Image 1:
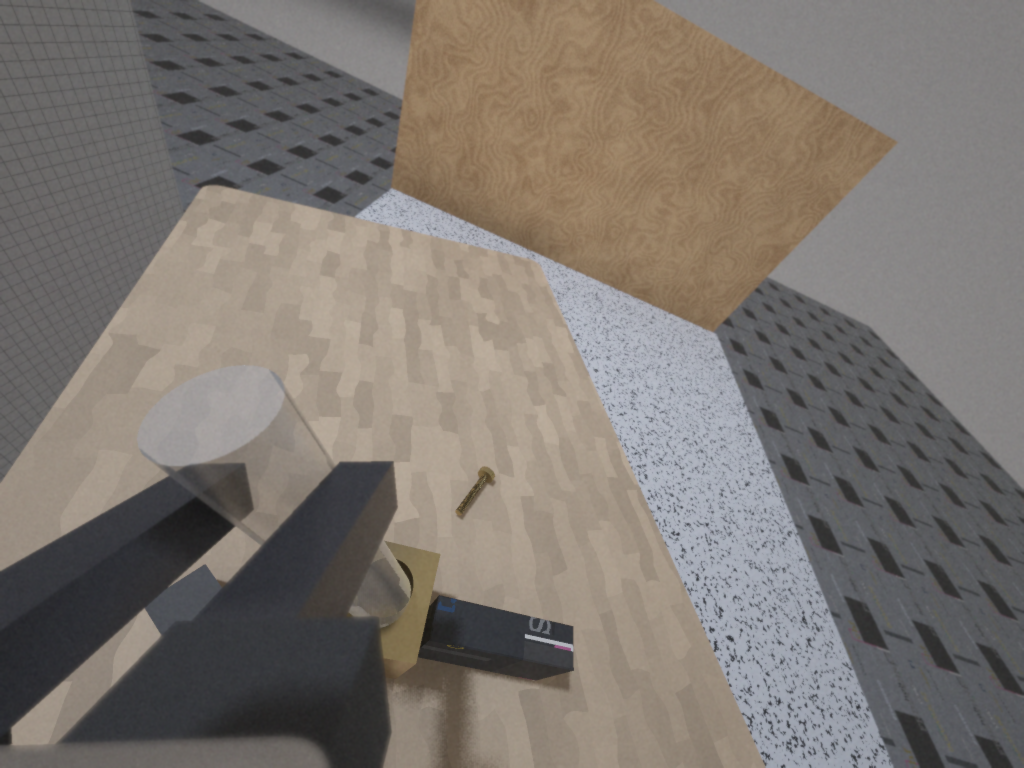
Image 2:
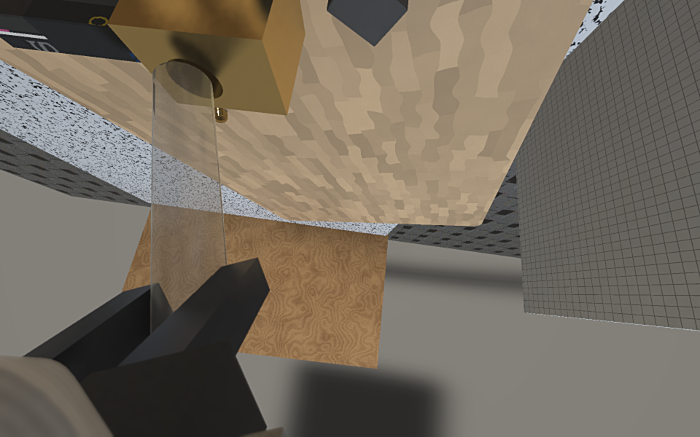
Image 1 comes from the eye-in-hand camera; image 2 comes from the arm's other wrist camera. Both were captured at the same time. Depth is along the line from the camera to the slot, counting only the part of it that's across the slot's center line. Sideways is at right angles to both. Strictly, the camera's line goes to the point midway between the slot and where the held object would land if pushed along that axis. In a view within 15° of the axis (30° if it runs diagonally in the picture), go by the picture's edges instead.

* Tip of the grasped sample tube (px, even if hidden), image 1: [383, 596]
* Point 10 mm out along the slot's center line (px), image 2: [189, 99]
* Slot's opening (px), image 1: [386, 586]
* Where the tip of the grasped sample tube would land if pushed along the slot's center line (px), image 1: [381, 600]
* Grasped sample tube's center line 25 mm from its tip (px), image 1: [366, 577]
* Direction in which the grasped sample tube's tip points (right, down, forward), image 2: [-0.22, -0.92, 0.31]
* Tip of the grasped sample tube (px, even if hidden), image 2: [183, 82]
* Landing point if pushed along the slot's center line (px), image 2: [188, 70]
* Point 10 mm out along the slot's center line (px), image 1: [389, 579]
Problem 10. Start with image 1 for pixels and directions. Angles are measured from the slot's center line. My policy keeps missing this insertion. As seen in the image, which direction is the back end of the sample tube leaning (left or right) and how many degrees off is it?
Left, 20 degrees
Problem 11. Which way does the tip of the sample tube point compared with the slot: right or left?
Right
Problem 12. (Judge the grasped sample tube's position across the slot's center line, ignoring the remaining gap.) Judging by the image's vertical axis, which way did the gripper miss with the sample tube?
Down
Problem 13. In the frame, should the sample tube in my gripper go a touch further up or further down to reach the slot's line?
up
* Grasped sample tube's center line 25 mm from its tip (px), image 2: [185, 131]
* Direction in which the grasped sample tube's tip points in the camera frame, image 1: [-0.01, 0.68, 0.73]
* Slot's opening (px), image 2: [195, 80]
